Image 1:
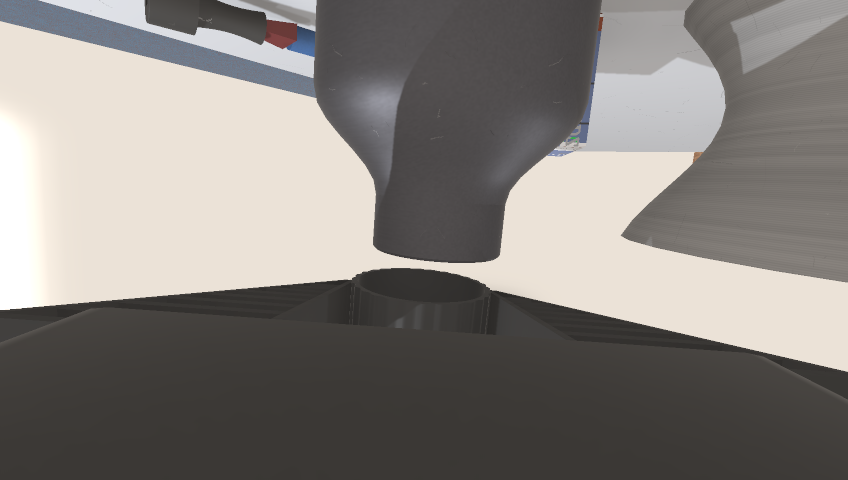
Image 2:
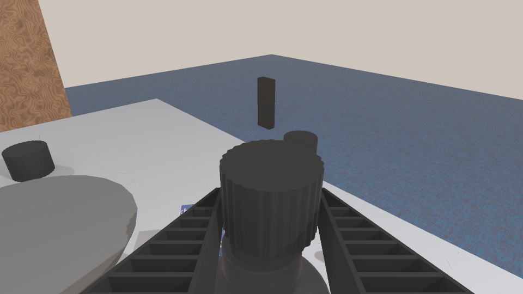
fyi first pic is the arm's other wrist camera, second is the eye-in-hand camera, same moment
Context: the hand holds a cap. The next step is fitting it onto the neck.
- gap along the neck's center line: 10.3 mm
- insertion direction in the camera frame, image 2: [0.00, 0.89, 0.45]
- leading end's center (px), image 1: (421, 283)
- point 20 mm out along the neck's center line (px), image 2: (262, 205)
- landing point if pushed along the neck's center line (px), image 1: (424, 249)
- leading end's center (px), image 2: (269, 222)
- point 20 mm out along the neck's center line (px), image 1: (430, 315)
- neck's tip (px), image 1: (435, 250)
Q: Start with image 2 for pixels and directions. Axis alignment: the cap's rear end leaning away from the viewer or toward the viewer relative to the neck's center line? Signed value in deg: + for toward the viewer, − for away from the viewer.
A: 0
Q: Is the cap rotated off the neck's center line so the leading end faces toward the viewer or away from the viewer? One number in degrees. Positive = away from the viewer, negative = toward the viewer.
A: 0
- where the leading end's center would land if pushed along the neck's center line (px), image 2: (269, 240)
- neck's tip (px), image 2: (262, 240)
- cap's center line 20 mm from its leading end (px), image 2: (271, 185)
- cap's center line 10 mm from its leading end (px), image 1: (418, 315)
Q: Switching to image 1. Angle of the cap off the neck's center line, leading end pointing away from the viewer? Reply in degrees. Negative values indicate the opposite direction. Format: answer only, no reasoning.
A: 0
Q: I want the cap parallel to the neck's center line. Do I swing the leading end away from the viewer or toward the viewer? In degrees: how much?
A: 0°
